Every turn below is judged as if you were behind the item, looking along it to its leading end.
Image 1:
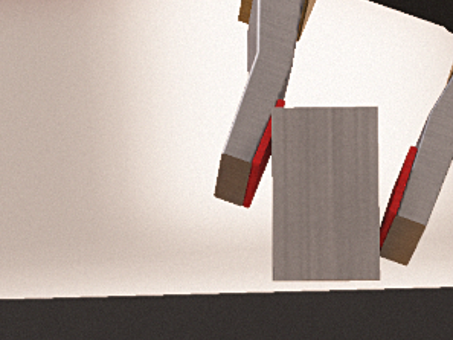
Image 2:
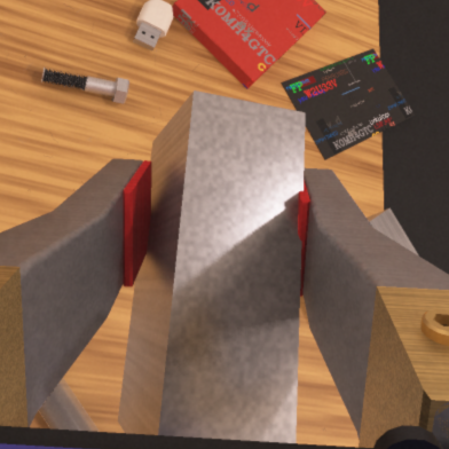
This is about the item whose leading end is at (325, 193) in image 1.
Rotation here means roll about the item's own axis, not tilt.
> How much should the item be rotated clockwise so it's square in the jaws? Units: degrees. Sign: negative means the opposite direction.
-20

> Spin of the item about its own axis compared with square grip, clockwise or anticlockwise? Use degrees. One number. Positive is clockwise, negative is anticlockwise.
20
